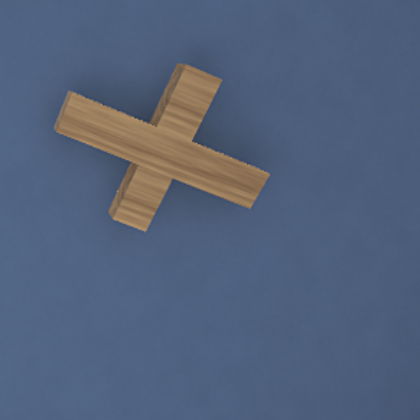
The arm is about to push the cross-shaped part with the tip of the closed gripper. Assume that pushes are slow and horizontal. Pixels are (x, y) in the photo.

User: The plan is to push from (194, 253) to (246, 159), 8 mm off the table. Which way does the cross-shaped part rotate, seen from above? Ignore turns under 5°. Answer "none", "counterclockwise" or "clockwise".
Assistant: counterclockwise
